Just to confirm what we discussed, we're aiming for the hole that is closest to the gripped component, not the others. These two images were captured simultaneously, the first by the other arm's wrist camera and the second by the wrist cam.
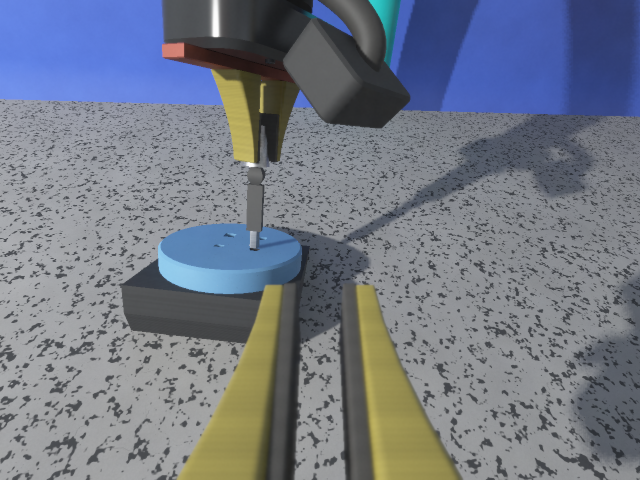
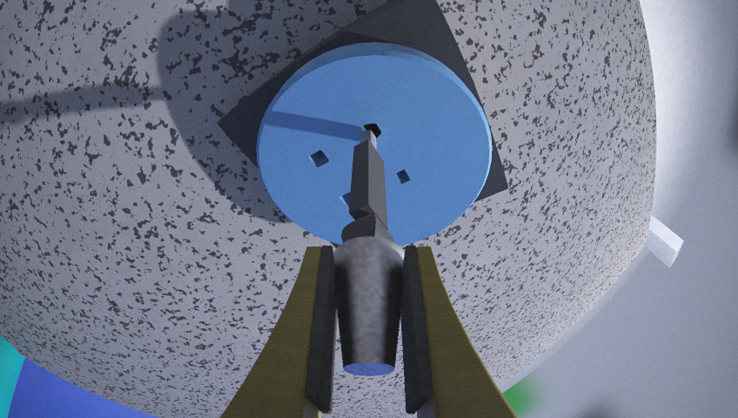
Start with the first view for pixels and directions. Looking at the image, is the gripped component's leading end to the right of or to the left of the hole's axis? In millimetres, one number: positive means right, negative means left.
0

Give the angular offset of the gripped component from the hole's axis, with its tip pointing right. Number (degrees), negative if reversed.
0

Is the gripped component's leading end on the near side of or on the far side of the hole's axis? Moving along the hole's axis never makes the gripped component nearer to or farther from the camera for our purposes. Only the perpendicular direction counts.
far side

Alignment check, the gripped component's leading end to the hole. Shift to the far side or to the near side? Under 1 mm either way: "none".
near side

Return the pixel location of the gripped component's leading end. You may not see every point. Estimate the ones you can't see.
x=253, y=247

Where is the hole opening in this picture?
x=254, y=249

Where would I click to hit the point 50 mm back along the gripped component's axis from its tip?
x=256, y=170

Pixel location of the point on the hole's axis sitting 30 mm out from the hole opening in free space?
x=255, y=204

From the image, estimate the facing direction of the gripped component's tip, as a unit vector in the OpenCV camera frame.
[-0.09, 0.94, 0.32]

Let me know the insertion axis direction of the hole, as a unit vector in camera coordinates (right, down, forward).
[-0.09, 0.94, 0.32]

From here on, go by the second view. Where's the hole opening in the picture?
x=373, y=130

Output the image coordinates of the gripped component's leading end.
x=369, y=136

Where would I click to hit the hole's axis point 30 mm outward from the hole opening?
x=374, y=183

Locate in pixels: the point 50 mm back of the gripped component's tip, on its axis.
x=369, y=248

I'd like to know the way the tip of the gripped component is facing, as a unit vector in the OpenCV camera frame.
[0.00, -0.68, 0.73]

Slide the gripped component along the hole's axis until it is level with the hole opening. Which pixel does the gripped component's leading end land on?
x=369, y=134

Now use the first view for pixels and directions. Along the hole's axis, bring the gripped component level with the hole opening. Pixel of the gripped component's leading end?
x=253, y=248
